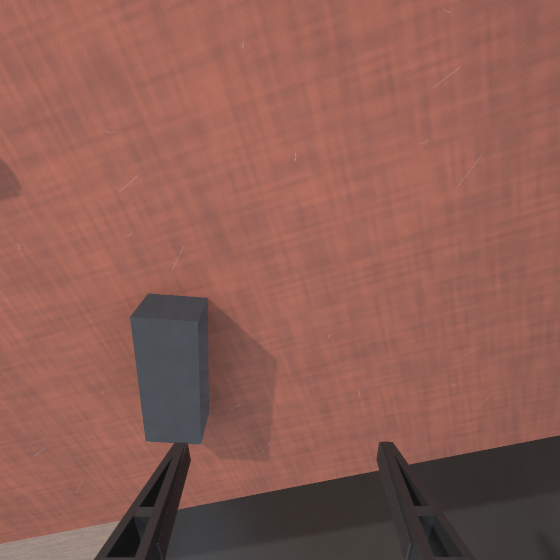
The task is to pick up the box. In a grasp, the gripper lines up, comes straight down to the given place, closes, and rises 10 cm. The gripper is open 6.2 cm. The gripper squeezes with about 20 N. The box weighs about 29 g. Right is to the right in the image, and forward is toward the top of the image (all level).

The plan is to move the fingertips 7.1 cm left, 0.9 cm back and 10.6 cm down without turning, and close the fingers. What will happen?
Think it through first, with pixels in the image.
Open fingertips: (119, 310) and (218, 309)
Their height above the table: 1.3 cm
Way in: clear.
The fingers overlap it by 1.6 cm from their tips.
Width at the pads: 3.8 cm
Once gripped, the pads press on it head-on.
Weight: about 29 g
Center of mass: (175, 372), 4.9 cm horizontally from the middle of where it's gripped
The pads can hold that.
Answer: It's held firmly, and lifts cleanly.

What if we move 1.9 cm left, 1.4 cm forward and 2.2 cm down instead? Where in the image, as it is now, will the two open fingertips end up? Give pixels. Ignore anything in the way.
(148, 374) and (315, 373)

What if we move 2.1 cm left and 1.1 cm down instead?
(138, 424) and (310, 423)
